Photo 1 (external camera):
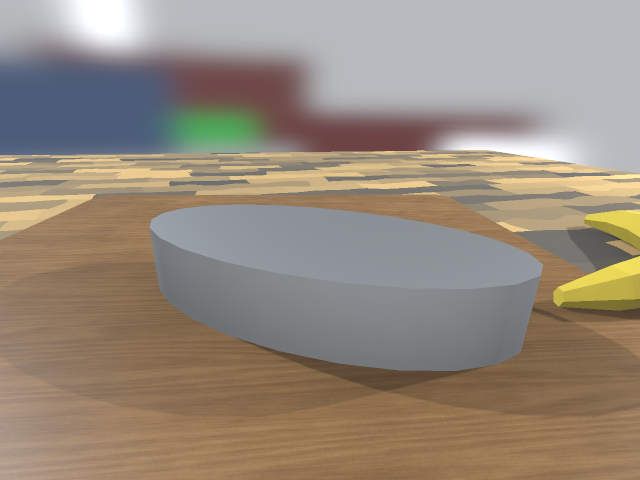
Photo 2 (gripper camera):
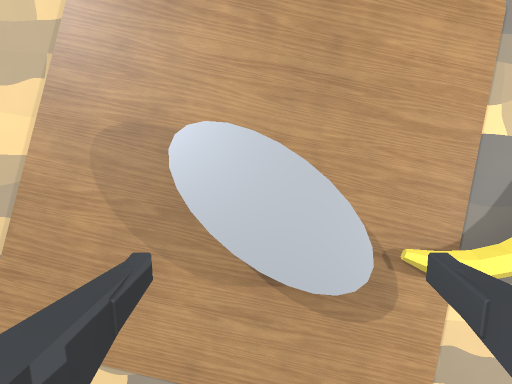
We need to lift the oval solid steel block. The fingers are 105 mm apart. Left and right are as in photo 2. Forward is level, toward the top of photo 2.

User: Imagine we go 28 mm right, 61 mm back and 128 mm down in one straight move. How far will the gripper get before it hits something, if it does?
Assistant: All the way
